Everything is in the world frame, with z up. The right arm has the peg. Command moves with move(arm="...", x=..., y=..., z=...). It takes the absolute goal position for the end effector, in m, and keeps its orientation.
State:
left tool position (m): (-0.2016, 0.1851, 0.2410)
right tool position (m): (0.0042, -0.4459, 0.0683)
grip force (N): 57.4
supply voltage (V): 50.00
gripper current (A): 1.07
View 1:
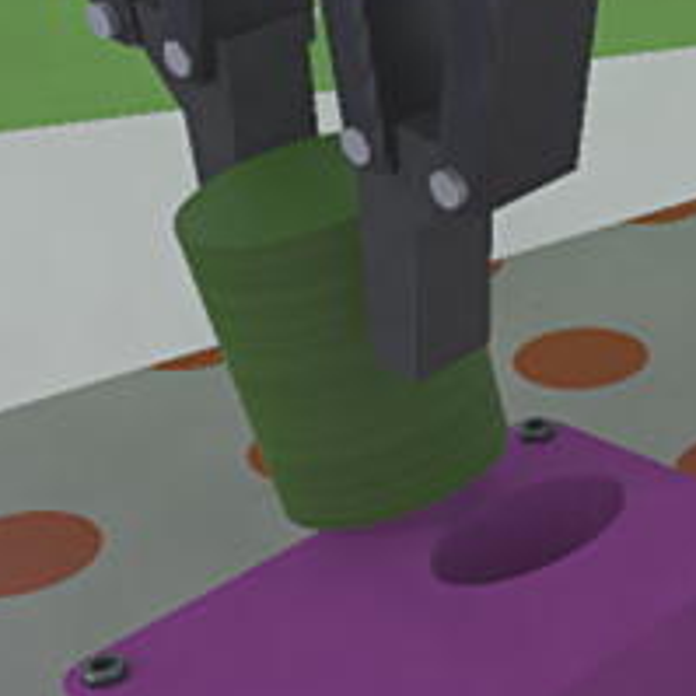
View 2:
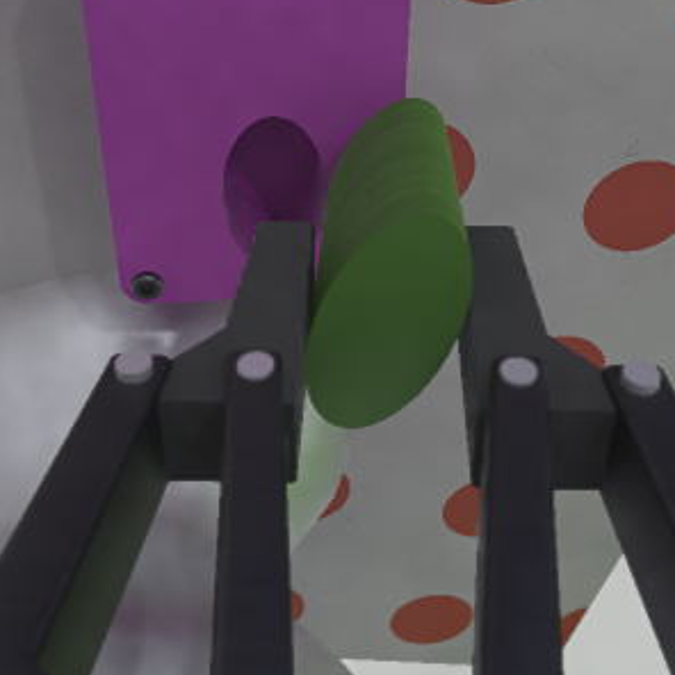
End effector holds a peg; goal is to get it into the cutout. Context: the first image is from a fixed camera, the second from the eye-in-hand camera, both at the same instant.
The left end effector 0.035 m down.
move(arm="left", x=-0.2016, y=0.1851, z=0.2060)

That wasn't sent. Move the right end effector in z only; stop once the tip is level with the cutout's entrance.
move(arm="right", x=0.0042, y=-0.4459, z=0.0624)
